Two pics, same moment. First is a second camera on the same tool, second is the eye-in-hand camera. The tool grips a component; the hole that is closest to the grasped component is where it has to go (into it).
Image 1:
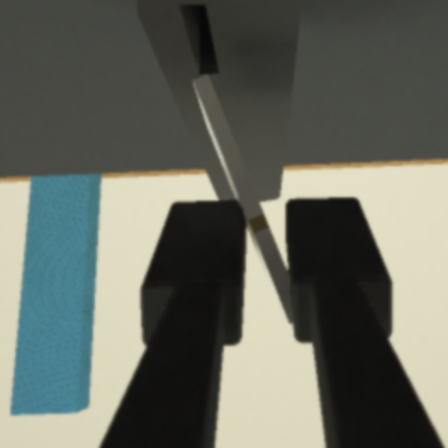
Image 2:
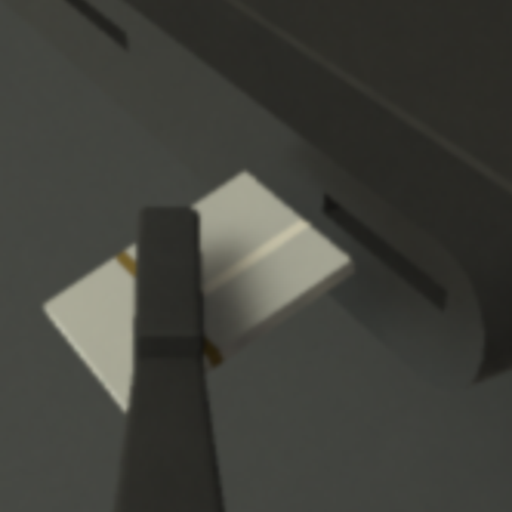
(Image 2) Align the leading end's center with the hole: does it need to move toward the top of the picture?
No
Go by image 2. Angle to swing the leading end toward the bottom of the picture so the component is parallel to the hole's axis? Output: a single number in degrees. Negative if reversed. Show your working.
Leading end at (298,218)
30 mm back along its center line: (100,352)
If it were straight, that would be at (80,283)
The difference has a component of 71.7 px toward the bottom of the picture
At about 8.41 px/mm, that's 71.7 / 8.41 = 8.5 mm
Its tail end leans asin(8.5 / 30) = 16° that way, so its leading end points toward the top of the picture
Answer: 16
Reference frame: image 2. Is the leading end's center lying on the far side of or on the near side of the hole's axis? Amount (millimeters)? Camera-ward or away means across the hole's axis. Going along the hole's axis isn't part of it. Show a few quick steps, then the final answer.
Image 2: leading end at (298,218), hole at (380,249)
Image 1: leading end at (207,103), hole at (201,43)
Let g be the gap along the axis, d the offset away from image 2's camera, and s the offset downward in image 2
s ≈ -6.6 mm
In image 2 it looks 8.6 mm out along the axis: 0.85 g + 0.53 d + 0.01 s = 8.6
In image 1 it looks 0.8 mm across the axis (right is positive): 0.69 d + 0.73 s = 0.8
Solving: g = 5.1 mm, d = 8.1 mm
Answer: Far side, 8.1 mm
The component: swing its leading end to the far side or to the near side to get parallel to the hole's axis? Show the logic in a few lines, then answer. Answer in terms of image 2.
If it were straight, the component would be seen about 61° from end-on
It's seen about 74° from end-on
Its tail end leans 74 - 61 = 13° to the far side, so its leading end points to the near side
Answer: Far side
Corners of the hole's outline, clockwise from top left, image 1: (178,4), (205,3), (219,74), (198,74)
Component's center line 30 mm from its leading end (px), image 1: (288,306)
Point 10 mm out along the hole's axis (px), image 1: (201,117)
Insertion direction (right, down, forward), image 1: [-0.03, -0.94, 0.33]
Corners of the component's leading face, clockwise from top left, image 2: (246,170), (352,259), (355,271), (250,182)
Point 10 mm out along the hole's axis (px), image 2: (311,271)
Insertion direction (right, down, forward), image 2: [0.88, -0.28, 0.38]
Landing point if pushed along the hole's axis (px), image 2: (331,208)
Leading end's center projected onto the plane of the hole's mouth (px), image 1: (207,70)
